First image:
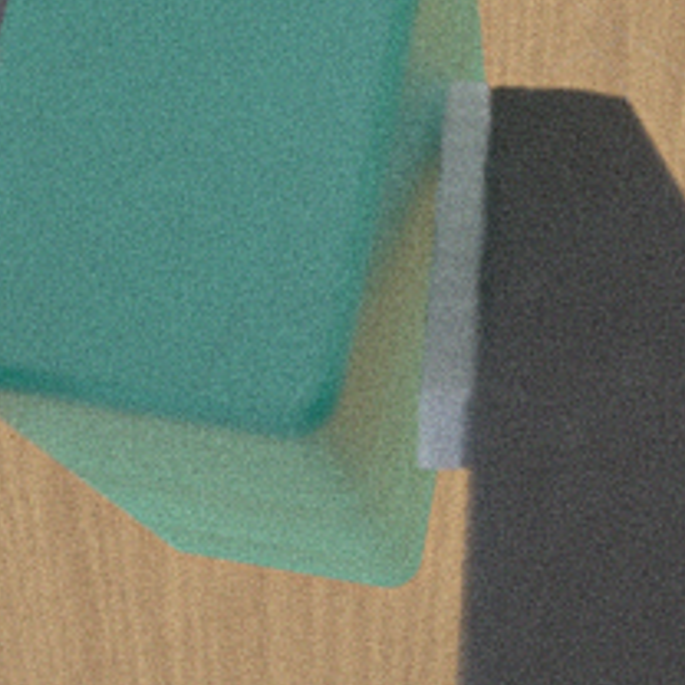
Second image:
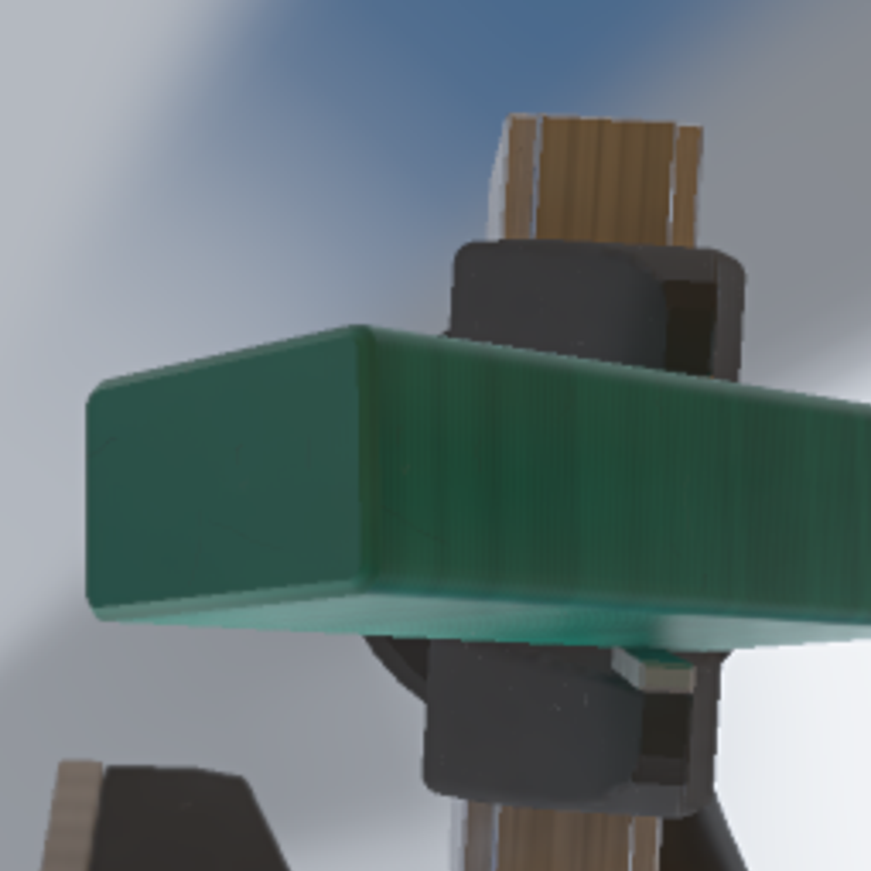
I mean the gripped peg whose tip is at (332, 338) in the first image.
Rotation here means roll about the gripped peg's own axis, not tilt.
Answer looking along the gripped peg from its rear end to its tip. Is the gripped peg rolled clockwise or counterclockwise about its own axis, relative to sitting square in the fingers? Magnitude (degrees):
7.9° clockwise
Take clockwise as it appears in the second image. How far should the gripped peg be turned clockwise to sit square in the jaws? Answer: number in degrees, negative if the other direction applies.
7.9
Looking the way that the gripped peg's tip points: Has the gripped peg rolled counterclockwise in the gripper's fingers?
no
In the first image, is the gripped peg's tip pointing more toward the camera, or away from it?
away
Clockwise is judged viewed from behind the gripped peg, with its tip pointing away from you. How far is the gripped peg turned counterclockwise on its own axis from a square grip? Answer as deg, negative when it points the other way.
-7.9
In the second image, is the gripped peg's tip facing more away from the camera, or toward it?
toward
